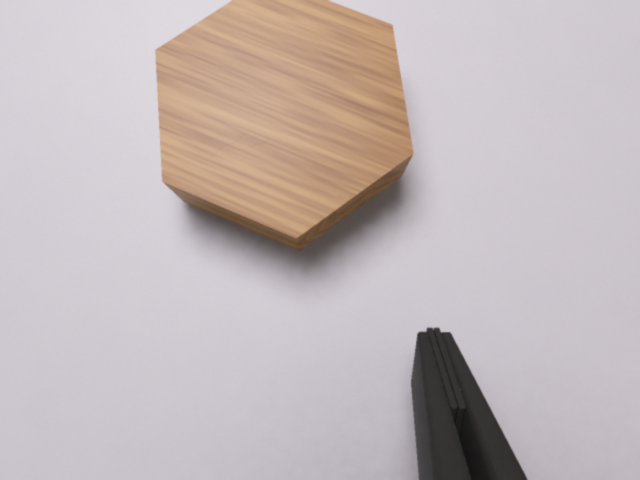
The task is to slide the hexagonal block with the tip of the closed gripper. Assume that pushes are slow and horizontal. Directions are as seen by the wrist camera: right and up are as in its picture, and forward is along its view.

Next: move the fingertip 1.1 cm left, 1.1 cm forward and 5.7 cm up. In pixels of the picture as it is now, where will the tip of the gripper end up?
[373, 115]

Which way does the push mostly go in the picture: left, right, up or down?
up

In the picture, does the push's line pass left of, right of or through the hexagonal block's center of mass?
Right of it

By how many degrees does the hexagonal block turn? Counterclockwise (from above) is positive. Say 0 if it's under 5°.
27
